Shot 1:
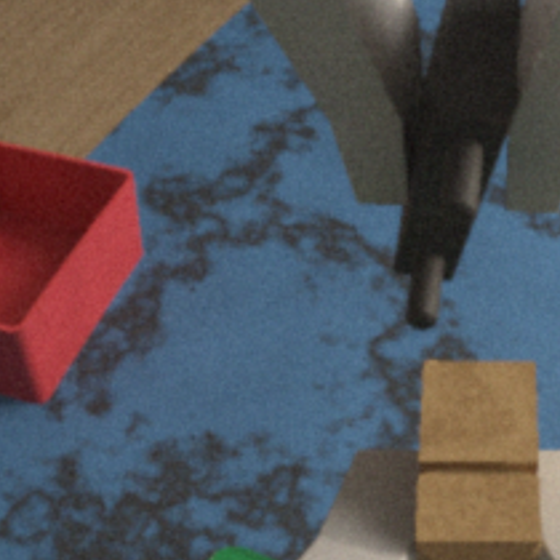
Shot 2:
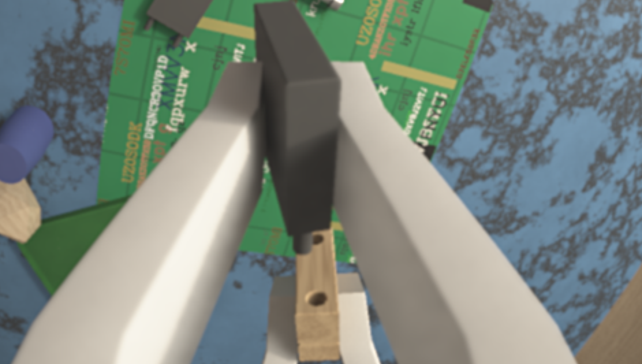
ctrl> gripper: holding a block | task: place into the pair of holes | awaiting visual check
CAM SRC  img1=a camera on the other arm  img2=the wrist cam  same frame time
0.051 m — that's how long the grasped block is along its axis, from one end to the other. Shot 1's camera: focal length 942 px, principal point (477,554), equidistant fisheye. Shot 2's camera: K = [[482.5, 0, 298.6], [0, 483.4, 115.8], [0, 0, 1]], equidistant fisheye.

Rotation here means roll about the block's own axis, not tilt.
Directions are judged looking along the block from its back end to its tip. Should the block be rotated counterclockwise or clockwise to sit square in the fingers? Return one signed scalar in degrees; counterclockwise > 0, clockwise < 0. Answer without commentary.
-13
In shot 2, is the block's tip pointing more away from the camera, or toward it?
away
